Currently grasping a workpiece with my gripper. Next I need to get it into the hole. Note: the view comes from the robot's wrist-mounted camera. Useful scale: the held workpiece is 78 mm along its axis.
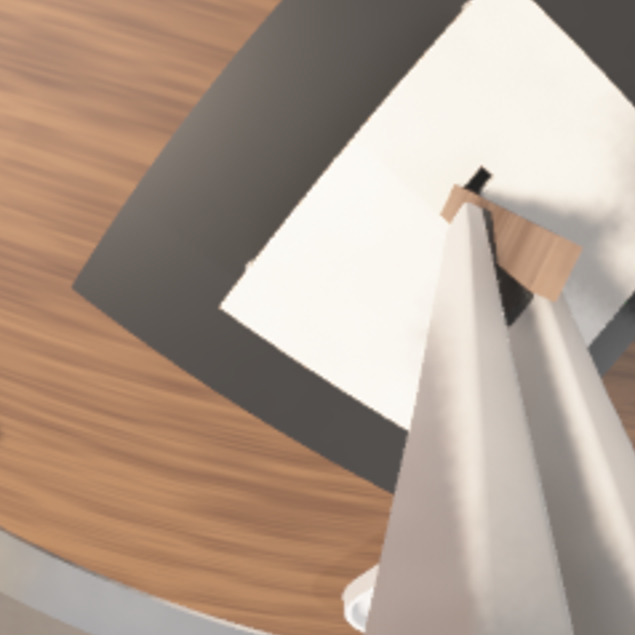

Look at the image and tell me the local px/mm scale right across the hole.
3.3
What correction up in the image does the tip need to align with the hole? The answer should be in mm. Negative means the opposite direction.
5
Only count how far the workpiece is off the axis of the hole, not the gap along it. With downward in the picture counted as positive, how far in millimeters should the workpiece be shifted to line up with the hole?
-5 mm
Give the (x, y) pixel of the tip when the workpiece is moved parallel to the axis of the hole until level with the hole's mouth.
[454, 202]
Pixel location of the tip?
[454, 203]
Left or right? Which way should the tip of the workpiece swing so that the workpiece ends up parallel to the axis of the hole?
Left
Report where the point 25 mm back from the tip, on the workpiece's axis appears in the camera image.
[476, 217]
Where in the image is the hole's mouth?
[477, 185]
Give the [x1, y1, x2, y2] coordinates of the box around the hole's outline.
[458, 165, 495, 204]
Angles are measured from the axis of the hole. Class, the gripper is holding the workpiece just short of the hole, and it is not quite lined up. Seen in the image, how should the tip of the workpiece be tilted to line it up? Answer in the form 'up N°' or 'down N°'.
up 4.3°
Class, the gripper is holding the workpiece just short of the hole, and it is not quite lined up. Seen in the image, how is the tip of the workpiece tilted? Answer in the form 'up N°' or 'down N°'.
down 4.3°
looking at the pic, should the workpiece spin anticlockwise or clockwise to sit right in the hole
clockwise
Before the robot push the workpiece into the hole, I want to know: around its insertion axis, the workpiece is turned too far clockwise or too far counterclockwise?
Too far counterclockwise
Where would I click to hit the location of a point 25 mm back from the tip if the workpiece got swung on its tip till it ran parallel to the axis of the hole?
[480, 224]
